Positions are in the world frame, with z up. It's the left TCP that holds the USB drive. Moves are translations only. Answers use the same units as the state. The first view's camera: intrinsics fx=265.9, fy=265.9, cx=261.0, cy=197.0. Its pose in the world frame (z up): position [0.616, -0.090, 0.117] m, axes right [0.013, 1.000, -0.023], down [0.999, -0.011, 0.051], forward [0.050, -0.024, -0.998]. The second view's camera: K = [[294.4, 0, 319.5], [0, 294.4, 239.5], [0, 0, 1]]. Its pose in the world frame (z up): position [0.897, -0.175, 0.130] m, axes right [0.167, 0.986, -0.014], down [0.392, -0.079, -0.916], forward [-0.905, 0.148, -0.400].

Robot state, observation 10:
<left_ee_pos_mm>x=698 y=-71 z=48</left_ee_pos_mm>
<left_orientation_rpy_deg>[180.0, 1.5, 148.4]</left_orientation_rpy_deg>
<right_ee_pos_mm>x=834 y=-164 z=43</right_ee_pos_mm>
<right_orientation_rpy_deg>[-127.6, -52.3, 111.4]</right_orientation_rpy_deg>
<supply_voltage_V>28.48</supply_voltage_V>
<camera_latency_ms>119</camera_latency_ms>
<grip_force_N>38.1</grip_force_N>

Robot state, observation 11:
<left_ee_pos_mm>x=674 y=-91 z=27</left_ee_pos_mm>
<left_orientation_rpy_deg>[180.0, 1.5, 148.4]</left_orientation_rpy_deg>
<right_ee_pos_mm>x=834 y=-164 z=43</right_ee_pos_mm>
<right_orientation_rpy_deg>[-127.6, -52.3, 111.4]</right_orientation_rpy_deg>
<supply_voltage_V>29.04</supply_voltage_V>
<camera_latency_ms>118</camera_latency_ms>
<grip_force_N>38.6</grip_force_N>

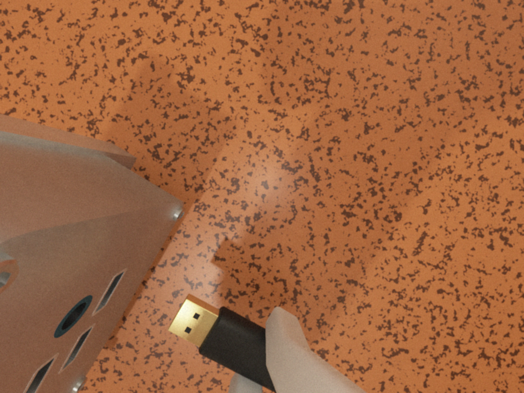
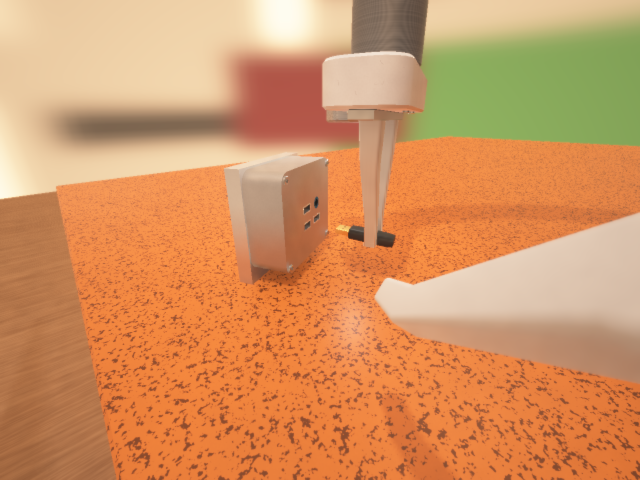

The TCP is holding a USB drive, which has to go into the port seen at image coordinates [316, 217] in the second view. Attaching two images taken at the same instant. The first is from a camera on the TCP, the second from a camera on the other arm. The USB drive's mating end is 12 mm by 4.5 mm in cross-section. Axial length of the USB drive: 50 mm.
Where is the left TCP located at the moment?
x=674 y=-91 z=27
